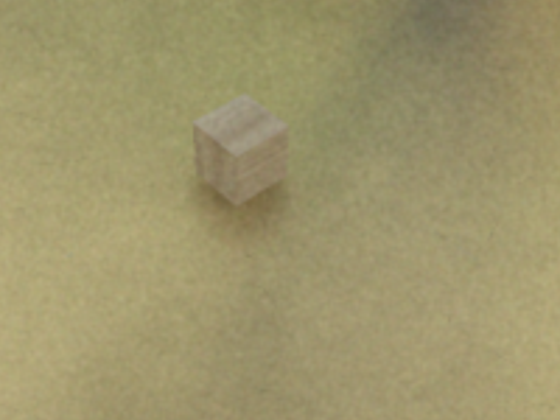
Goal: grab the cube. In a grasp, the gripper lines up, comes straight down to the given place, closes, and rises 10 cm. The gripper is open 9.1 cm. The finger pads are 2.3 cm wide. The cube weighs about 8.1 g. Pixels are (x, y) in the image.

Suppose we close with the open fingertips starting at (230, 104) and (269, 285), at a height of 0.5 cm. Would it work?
Yes
